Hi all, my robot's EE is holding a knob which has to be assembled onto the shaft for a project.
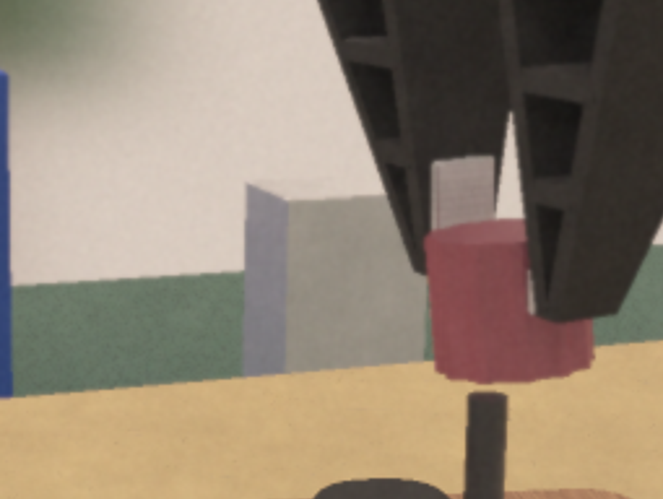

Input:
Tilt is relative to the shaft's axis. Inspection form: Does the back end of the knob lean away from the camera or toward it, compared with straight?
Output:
The back end leans 2° away from the camera.

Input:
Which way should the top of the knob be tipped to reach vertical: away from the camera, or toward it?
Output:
toward

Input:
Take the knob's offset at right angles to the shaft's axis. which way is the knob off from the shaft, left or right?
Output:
right

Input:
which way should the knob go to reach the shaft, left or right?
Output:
left

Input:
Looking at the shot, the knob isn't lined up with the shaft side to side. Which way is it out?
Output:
Right

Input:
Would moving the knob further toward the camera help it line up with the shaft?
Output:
Yes

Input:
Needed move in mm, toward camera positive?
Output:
2.4 mm

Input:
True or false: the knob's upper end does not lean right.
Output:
true

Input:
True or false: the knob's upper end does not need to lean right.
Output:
false

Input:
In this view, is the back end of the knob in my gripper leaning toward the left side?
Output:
Yes
